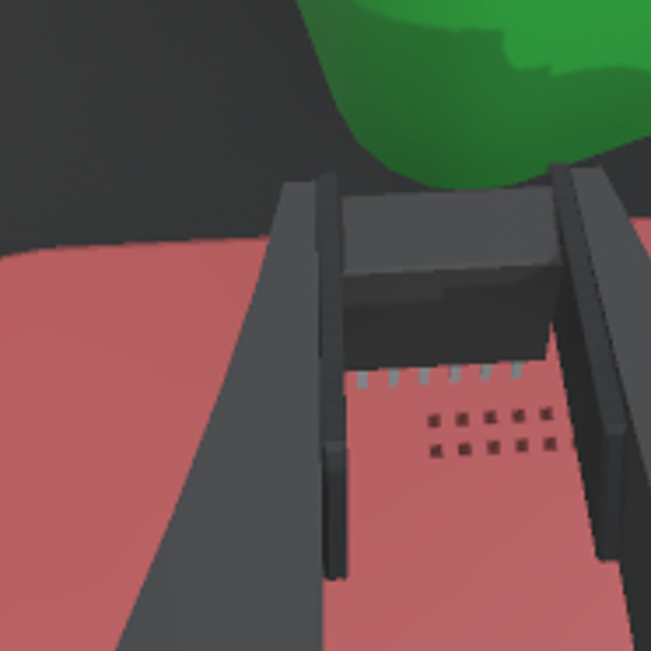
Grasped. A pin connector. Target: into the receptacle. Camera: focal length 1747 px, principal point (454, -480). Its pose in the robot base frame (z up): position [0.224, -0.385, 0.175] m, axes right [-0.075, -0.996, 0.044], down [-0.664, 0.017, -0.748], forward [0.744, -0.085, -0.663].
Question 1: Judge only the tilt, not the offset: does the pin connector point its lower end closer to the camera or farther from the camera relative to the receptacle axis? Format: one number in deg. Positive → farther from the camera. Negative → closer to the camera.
0

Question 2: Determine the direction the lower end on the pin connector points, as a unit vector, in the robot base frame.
[0.00, 0.00, -1.00]

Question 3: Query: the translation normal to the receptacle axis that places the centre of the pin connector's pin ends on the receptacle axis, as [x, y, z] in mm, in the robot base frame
[0.4, -6.7, 0.0]

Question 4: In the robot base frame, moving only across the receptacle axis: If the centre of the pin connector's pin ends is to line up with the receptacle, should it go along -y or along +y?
-y

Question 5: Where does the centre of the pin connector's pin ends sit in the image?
(438, 362)

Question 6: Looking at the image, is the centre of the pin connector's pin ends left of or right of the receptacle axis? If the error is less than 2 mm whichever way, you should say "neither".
Left

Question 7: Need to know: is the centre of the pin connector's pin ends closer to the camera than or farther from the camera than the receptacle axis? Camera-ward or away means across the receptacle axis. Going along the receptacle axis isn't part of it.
Closer

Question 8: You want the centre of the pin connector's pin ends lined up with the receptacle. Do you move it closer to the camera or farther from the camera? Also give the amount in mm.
1.7 mm farther

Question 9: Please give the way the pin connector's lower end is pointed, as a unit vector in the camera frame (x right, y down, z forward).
[-0.04, 0.75, 0.66]

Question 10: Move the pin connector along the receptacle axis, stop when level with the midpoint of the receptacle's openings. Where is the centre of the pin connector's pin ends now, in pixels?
(431, 439)

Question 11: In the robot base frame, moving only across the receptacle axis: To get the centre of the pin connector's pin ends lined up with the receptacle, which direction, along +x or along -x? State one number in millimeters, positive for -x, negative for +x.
-0.4

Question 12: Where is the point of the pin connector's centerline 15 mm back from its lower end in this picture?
(445, 279)

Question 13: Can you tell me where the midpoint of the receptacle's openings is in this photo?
(505, 431)

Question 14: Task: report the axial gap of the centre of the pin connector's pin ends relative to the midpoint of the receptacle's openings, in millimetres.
16.0
